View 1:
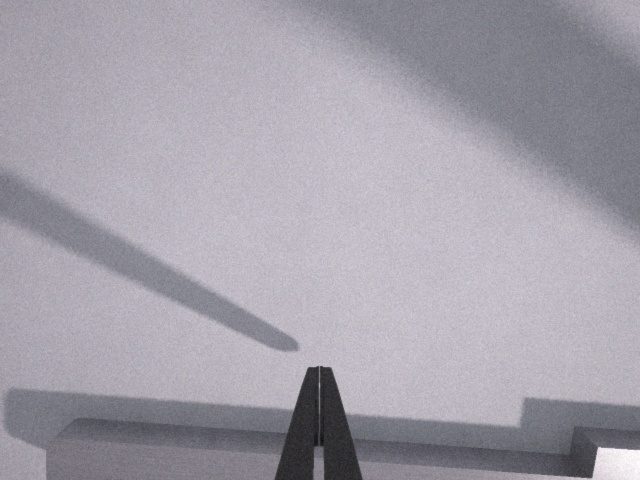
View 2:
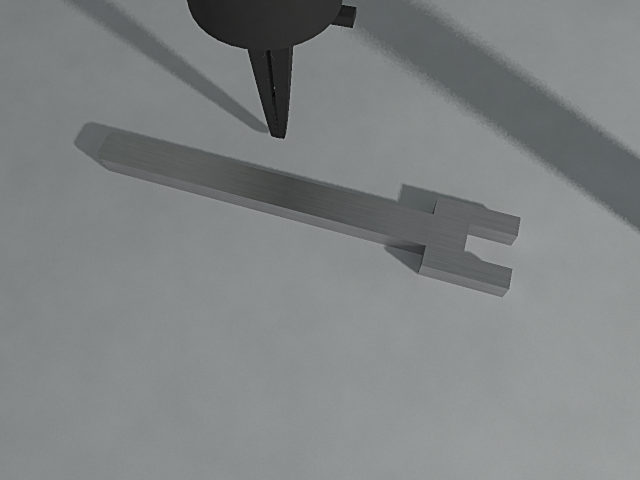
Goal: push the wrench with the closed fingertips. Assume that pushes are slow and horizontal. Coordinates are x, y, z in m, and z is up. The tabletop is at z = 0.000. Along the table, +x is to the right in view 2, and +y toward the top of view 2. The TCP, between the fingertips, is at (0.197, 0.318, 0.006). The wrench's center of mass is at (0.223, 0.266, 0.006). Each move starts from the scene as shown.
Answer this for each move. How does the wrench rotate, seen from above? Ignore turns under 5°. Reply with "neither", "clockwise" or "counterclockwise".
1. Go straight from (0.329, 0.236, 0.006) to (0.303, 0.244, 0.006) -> neither
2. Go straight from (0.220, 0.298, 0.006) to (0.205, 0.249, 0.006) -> counterclockwise
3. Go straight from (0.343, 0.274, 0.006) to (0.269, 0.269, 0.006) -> neither
